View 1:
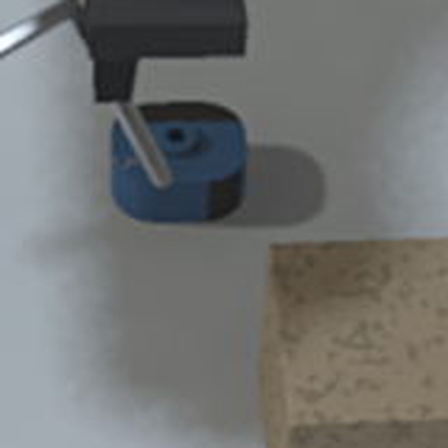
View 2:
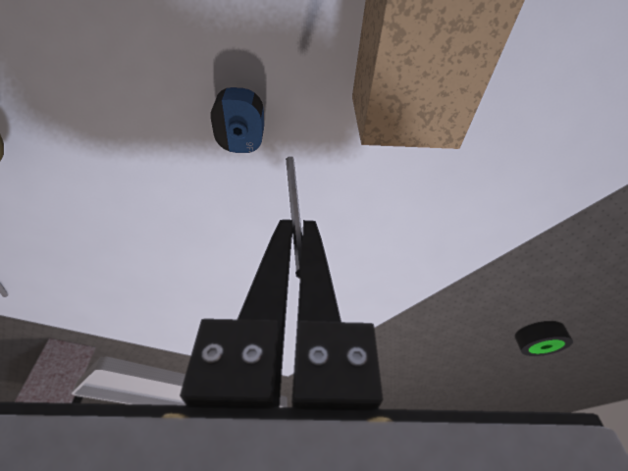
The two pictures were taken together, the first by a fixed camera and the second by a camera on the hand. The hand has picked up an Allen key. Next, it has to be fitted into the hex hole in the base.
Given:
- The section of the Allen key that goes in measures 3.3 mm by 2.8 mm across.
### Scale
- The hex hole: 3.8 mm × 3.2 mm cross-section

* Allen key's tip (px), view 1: (163, 180)
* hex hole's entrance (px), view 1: (177, 135)
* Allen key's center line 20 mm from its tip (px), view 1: (123, 106)
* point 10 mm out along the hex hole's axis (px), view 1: (178, 92)
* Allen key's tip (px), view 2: (289, 158)
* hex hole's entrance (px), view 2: (237, 131)
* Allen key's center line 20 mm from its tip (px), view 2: (294, 205)
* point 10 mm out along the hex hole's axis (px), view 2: (233, 146)
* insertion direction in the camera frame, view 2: [-0.02, -0.74, 0.68]
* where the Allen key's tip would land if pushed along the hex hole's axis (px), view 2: (290, 142)
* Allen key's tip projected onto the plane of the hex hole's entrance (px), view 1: (162, 226)

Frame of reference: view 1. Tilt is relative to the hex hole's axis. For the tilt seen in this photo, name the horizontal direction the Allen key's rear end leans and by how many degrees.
Left, 18.1°

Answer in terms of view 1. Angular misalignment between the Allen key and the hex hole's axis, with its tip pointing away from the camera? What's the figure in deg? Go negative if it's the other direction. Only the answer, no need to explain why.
8.5

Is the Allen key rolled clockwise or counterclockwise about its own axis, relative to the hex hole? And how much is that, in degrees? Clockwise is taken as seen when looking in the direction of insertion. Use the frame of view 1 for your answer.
Hard to tell from this view: probably between 4.0° counterclockwise and 36.0° counterclockwise. A closer look or another angle would help.

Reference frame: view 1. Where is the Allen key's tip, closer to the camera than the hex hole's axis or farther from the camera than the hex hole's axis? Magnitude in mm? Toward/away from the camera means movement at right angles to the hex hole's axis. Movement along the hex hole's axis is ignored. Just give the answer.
20.7 mm closer

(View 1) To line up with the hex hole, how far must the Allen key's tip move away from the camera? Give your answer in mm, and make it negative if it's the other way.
20.7

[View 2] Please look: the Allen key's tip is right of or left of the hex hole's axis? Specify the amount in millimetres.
20.8 mm right
